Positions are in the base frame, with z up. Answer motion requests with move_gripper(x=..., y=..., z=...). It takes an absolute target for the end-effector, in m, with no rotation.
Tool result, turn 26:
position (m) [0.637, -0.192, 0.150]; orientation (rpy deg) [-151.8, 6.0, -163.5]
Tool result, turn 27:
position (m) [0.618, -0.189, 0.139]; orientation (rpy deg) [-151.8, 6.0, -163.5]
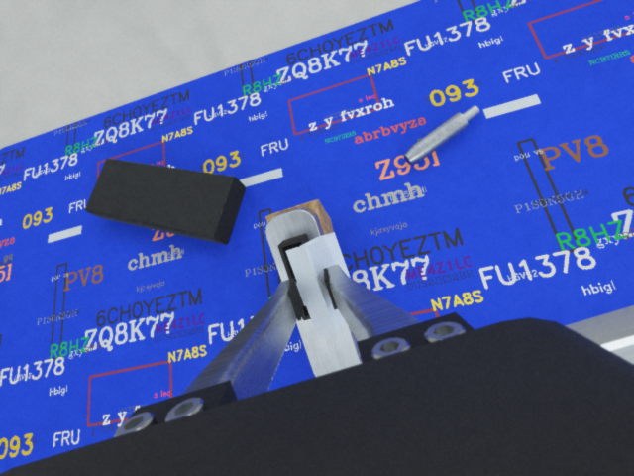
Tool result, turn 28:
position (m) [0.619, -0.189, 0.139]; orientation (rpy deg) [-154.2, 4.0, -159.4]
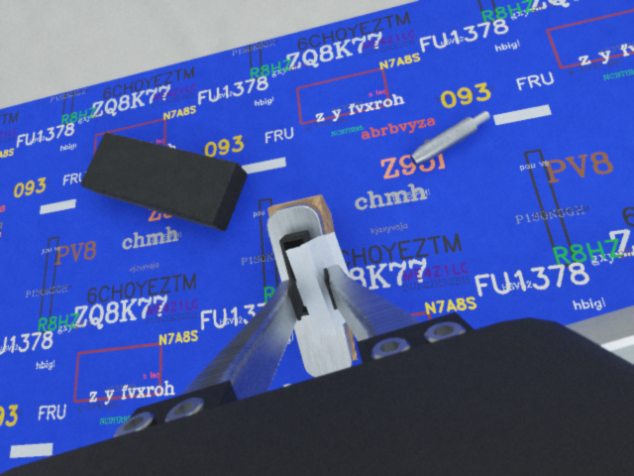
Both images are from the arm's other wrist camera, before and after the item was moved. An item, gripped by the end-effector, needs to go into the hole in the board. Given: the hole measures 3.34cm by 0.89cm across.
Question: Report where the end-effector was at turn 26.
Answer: [0.637, -0.192, 0.150]
